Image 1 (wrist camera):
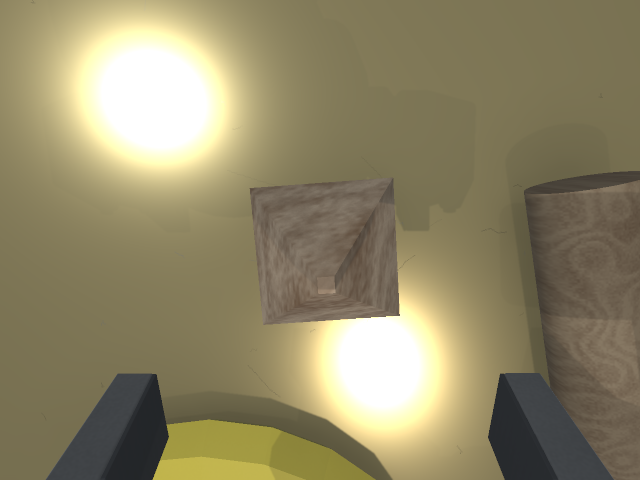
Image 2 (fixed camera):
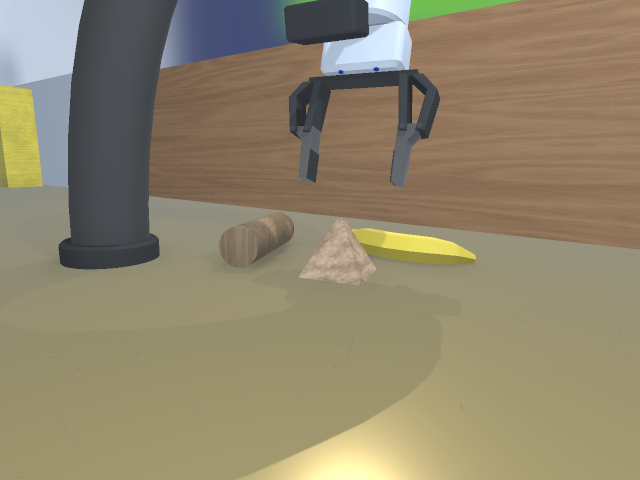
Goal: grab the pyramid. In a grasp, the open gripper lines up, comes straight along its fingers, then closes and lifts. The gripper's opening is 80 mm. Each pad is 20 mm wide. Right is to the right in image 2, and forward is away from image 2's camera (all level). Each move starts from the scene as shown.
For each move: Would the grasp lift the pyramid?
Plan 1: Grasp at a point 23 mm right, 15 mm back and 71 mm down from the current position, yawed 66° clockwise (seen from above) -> No
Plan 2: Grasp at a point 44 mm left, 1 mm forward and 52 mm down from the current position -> No
